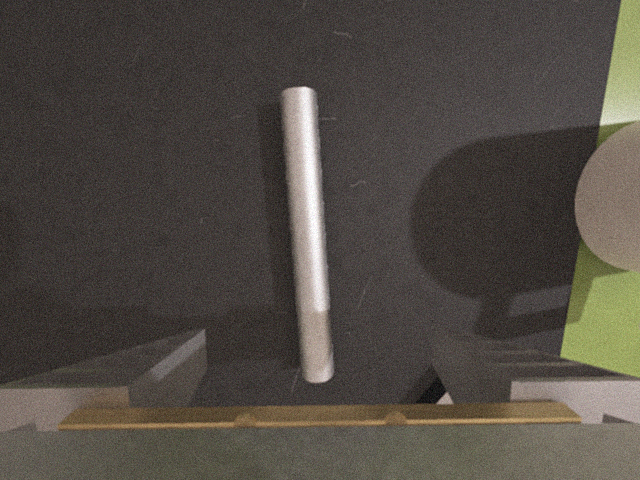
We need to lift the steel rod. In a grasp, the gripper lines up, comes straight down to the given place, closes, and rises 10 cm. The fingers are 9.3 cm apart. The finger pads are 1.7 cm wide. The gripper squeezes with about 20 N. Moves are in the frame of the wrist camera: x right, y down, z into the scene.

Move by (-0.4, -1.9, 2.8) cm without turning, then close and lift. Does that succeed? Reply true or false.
false

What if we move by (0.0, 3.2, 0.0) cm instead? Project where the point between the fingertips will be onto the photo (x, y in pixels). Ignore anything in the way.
(319, 425)
